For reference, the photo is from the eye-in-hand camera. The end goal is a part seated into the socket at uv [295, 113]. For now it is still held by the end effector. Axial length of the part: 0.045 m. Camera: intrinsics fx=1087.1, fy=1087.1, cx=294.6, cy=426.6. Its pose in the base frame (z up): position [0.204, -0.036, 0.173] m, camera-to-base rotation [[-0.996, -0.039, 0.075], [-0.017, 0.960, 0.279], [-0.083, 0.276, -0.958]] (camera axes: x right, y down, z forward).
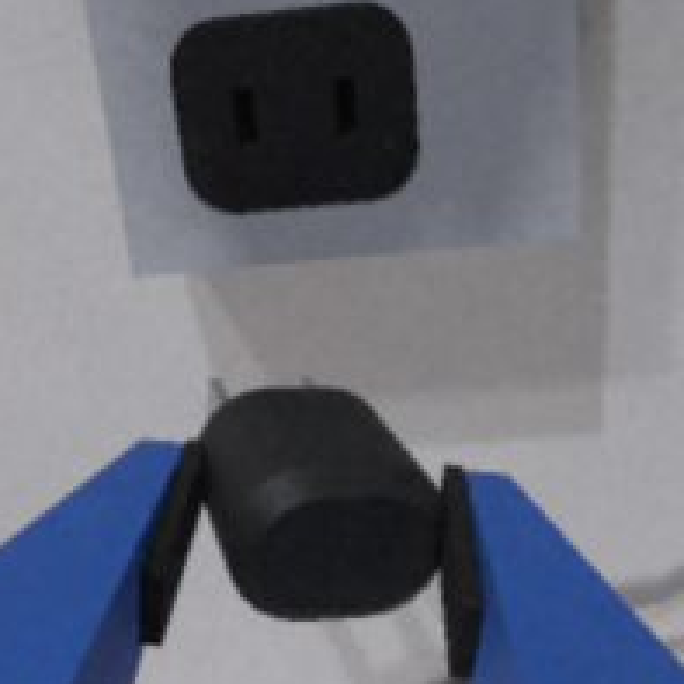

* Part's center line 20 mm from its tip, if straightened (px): [241, 463]
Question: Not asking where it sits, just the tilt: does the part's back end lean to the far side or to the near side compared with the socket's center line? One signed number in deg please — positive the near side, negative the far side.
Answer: +7
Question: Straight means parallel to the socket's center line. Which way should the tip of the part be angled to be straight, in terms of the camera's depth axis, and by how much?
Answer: Toward the camera, 7°
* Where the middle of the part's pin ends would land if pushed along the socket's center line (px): [260, 388]
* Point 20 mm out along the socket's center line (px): [283, 141]
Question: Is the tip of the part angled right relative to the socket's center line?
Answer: No
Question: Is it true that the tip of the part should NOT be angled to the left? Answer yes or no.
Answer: yes
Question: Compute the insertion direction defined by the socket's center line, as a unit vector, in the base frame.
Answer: [0.02, -0.15, -0.99]
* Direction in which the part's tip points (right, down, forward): [-0.23, -0.37, 0.90]
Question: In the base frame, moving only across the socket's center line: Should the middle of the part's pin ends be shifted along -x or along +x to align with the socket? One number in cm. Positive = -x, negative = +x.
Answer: +0.47
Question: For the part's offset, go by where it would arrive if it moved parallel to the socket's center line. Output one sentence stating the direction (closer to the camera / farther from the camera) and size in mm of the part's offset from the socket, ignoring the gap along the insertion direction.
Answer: The part is 37.4 mm farther from the camera.
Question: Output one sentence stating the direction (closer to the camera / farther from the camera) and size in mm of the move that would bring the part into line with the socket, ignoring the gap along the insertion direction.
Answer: Move it 37.4 mm closer to the camera.
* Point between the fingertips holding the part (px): [321, 484]
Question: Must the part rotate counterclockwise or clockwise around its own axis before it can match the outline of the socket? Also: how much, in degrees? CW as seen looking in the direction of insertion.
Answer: 11° counterclockwise
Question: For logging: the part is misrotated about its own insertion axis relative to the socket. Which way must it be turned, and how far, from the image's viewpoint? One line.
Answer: counterclockwise 11 degrees
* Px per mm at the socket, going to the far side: 8.2
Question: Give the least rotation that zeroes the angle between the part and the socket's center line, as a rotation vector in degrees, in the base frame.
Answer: [-2, 17, -3]
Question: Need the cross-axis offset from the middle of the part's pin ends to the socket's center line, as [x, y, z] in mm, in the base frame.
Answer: [-4.7, -37.1, 5.6]
